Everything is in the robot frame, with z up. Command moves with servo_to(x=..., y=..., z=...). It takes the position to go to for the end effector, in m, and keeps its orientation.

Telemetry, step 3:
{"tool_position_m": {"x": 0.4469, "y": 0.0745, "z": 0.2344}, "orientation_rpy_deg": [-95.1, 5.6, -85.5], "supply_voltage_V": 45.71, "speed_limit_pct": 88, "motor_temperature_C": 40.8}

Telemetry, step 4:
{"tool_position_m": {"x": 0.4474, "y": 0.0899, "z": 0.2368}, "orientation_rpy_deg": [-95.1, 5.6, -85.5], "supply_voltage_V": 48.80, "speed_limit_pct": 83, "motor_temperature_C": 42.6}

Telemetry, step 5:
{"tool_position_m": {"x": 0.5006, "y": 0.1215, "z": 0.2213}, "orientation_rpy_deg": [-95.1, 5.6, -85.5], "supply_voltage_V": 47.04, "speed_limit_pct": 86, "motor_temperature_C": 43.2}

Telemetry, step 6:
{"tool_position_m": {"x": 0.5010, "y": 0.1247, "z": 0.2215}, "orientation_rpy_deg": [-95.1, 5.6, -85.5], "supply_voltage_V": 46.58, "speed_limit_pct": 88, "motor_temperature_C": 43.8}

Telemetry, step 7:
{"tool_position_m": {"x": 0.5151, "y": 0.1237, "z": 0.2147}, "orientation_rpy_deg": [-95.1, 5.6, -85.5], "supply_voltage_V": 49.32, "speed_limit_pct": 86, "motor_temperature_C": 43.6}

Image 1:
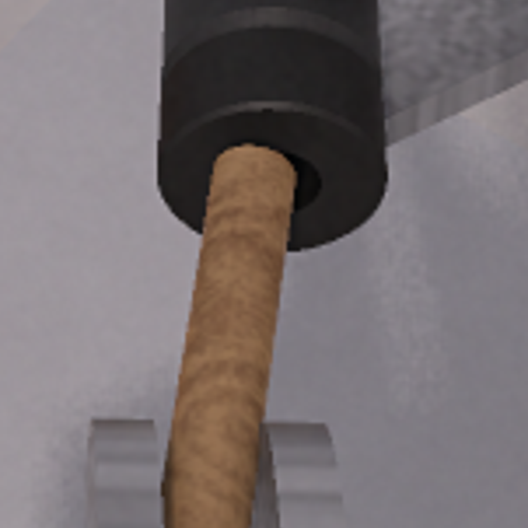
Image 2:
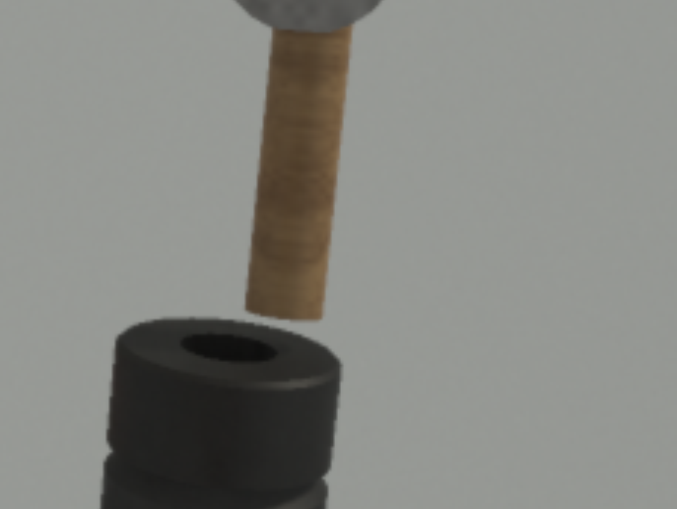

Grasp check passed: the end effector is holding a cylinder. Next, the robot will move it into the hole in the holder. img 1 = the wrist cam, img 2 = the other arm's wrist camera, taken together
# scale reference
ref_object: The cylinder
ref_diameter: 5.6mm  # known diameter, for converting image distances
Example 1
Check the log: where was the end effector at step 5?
{"x": 0.5006, "y": 0.1215, "z": 0.2213}

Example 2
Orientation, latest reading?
[-95.1, 5.6, -85.5]
